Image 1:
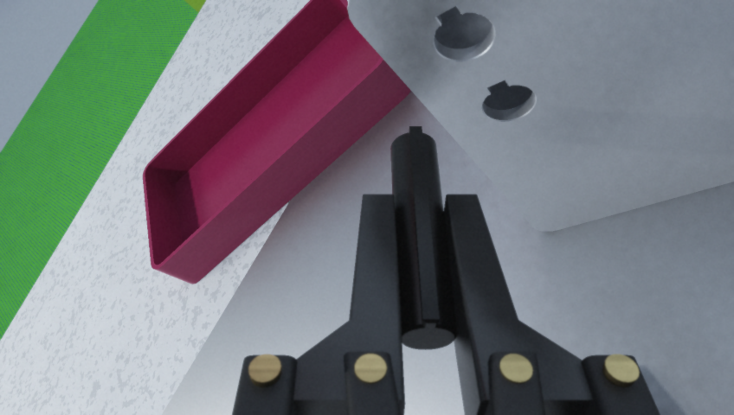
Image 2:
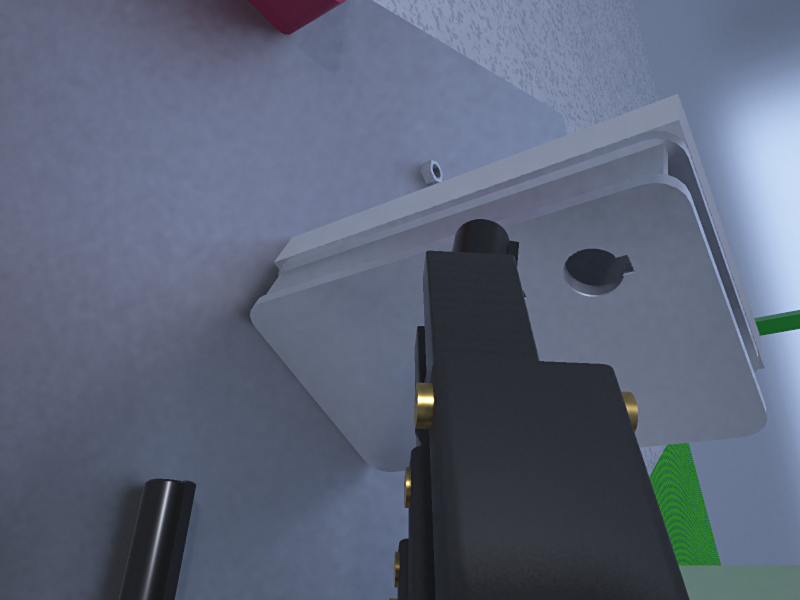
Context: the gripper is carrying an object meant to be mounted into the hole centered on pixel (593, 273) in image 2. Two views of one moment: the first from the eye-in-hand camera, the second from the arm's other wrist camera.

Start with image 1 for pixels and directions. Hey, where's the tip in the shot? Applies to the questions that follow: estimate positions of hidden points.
(413, 146)
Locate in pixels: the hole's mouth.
(464, 38)
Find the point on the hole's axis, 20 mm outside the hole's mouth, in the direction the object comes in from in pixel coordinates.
(473, 112)
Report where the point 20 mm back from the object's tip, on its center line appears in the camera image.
(418, 214)
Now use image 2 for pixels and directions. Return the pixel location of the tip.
(482, 240)
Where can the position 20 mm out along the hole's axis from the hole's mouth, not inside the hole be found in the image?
(584, 337)
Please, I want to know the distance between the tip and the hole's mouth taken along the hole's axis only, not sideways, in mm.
10.0
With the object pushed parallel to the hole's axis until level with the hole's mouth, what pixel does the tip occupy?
(491, 212)
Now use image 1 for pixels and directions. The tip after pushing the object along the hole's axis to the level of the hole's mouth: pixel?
(411, 114)
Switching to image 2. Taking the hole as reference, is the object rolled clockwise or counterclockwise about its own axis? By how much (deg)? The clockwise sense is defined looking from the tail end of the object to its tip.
35° clockwise
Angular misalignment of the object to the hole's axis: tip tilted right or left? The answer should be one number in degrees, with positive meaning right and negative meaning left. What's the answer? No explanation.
-7
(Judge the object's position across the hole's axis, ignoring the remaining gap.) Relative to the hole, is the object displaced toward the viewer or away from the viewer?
Toward the viewer
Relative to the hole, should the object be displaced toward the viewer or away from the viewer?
Away from the viewer
